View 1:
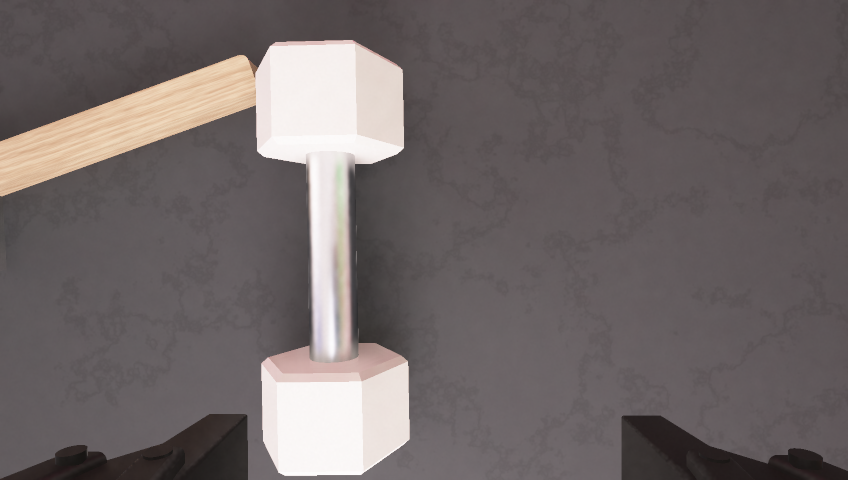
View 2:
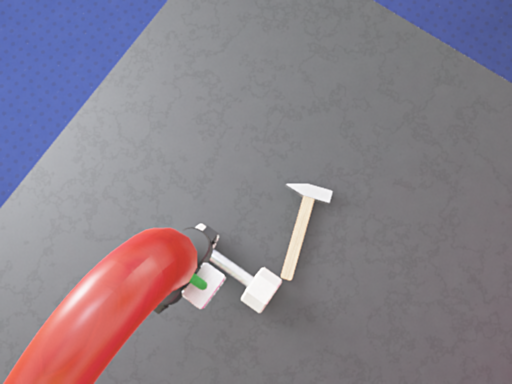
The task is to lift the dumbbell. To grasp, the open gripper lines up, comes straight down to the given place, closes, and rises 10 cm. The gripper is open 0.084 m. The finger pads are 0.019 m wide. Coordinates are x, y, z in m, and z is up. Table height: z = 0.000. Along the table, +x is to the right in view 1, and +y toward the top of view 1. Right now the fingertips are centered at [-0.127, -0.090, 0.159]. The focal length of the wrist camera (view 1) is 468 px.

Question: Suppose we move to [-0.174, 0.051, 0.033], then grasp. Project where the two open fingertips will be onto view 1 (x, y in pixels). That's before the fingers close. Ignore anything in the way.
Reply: [251, 51] and [421, 49]

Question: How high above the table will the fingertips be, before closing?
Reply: 0.033 m

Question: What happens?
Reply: It slips out as the fingers close.

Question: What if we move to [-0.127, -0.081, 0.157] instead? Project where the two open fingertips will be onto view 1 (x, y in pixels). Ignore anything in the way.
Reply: [249, 414] and [619, 415]

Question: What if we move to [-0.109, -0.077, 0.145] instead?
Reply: [337, 377] and [669, 378]

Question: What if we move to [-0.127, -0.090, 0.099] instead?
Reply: [314, 376] and [552, 376]
